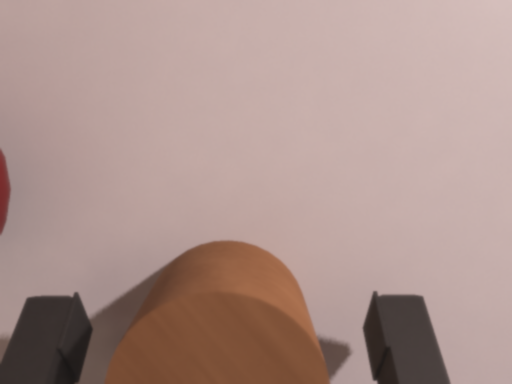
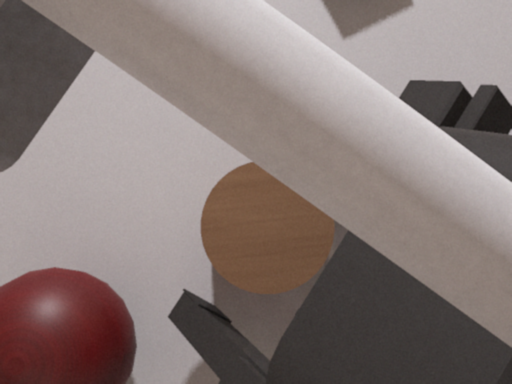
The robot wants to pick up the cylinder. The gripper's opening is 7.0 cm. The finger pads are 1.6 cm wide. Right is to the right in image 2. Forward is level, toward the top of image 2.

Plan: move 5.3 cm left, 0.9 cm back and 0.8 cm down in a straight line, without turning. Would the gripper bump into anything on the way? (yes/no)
yes
